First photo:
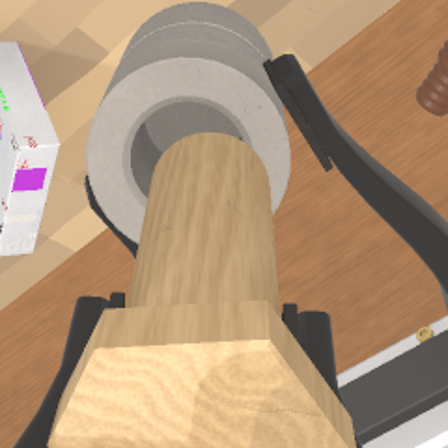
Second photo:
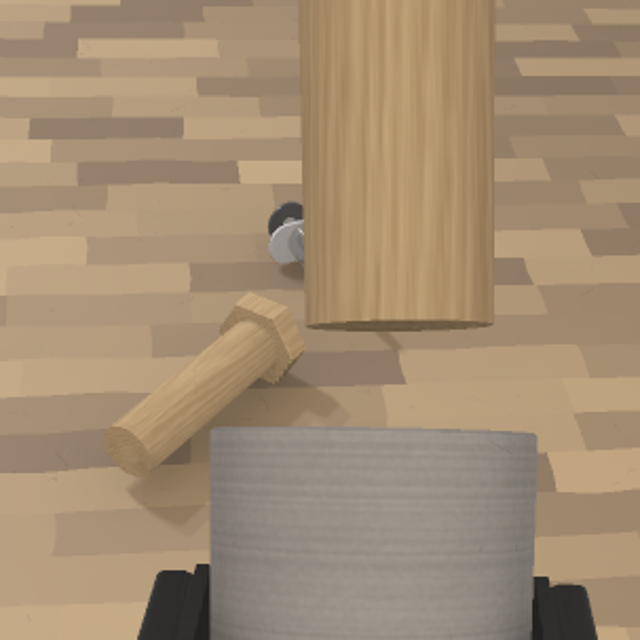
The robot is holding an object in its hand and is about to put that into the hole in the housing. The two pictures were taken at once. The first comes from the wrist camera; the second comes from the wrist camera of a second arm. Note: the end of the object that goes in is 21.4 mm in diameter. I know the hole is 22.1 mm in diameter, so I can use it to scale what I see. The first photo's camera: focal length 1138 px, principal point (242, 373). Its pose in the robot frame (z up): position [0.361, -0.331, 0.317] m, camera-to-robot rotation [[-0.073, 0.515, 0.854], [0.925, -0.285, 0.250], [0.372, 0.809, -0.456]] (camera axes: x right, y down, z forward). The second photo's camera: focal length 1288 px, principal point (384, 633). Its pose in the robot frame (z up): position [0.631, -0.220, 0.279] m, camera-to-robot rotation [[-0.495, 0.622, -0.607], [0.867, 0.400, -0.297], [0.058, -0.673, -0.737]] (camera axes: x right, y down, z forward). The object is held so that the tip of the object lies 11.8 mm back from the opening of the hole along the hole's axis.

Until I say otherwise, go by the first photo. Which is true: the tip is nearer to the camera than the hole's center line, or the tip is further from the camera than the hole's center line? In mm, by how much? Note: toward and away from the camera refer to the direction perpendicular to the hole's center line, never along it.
1.4 mm further
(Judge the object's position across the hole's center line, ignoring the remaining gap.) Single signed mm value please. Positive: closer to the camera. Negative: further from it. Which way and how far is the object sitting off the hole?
-1.4
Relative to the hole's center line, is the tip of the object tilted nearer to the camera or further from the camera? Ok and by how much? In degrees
2.8° nearer
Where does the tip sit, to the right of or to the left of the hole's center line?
Right
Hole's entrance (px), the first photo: (188, 162)
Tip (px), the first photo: (210, 190)
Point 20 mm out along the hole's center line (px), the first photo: (184, 193)
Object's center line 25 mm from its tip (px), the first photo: (207, 243)
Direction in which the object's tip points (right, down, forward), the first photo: [0.00, -0.48, 0.88]
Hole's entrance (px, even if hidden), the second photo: (373, 431)
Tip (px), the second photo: (399, 326)
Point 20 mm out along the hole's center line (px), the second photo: (376, 257)
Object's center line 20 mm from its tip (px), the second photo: (397, 141)
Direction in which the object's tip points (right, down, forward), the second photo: [0.01, 0.98, 0.17]
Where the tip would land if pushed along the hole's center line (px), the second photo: (397, 430)
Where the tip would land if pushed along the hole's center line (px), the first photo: (211, 172)
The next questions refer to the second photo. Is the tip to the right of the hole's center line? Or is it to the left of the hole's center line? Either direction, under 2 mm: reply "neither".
Right
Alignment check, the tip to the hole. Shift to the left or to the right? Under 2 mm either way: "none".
Left
